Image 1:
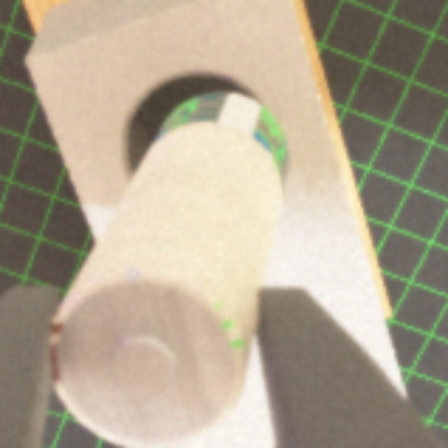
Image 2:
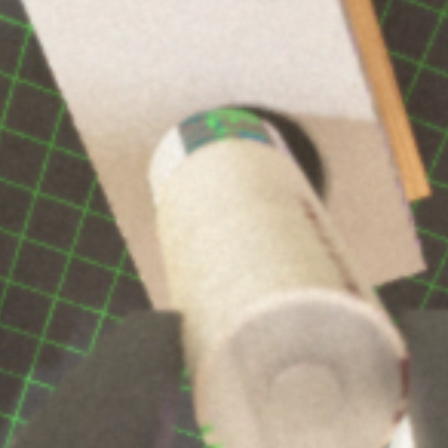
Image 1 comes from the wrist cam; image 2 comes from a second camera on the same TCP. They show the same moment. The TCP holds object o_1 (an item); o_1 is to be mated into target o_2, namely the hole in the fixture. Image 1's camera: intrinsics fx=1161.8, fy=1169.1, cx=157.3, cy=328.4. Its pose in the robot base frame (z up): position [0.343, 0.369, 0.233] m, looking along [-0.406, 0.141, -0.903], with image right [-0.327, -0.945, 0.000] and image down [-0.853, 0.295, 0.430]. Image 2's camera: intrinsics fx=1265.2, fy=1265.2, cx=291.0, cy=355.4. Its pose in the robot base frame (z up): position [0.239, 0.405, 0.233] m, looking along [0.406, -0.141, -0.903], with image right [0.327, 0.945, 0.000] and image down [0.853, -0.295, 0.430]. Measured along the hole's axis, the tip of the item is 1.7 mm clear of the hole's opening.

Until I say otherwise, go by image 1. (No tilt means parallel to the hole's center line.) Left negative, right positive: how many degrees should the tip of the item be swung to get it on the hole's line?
-9°
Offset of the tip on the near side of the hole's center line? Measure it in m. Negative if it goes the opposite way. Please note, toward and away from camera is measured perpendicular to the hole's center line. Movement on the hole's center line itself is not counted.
-0.002
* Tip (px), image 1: (221, 158)
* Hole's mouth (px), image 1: (197, 147)
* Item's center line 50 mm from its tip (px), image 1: (174, 286)
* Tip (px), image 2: (221, 179)
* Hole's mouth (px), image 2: (248, 184)
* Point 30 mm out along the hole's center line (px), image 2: (241, 258)
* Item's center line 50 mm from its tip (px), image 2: (273, 312)
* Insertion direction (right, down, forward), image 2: [0.00, -0.43, 0.90]
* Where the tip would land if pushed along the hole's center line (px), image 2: (222, 176)
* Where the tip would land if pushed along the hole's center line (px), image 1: (221, 154)
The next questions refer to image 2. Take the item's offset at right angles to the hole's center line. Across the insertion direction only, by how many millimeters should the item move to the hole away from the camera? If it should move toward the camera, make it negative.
+1 mm
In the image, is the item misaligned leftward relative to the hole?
Yes
